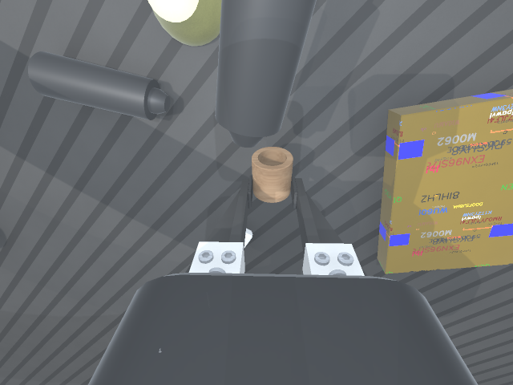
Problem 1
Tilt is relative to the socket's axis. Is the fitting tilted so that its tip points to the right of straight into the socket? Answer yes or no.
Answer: no
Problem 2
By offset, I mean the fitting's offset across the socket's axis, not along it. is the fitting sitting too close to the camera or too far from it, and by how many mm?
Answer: too close to the camera, 26.0 mm
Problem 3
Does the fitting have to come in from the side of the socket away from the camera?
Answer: No
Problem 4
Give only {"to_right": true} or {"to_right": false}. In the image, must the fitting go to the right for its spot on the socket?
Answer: {"to_right": true}
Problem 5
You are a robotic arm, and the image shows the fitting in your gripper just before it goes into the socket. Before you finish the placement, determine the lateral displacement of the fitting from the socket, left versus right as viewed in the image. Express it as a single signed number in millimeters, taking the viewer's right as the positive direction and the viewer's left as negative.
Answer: -12.6 mm
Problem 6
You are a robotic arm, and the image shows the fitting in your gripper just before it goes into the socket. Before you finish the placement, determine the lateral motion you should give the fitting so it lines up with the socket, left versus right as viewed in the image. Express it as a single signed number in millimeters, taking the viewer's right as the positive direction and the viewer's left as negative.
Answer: +12.6 mm
